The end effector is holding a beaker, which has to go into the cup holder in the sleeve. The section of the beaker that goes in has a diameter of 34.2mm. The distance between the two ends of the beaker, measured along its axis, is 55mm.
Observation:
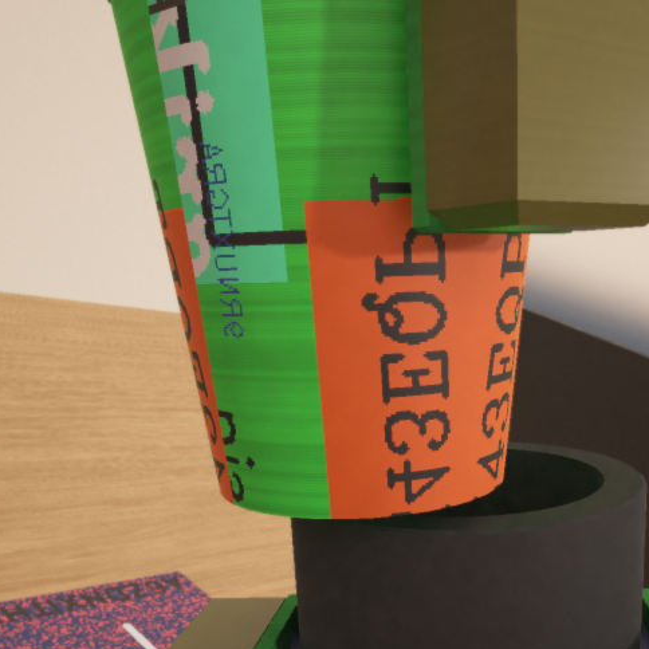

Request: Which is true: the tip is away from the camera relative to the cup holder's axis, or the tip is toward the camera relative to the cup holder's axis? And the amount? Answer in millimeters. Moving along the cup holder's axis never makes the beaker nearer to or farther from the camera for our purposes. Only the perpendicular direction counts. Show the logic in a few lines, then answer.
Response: Tip at (364,477), cup holder at (466,476)
Gap along the axis ≈ 3.1 mm
Pushed straight in, it lands at (365,501)
Its miss has a component of 21.3 px toward the camera
Scale that way ≈ 1.99 px/mm
Offset = 21.3 / 1.99 = 10.7 mm
Final answer: 10.7 mm toward
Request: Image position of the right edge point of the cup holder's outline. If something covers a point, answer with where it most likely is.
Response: (600,472)
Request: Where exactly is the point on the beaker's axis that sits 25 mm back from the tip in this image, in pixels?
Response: (353,267)
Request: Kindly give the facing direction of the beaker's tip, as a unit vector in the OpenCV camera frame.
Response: [0.03, 0.97, 0.26]
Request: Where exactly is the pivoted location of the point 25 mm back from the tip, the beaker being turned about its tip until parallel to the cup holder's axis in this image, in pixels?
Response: (353,267)
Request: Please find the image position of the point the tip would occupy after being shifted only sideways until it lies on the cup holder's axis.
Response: (465,455)
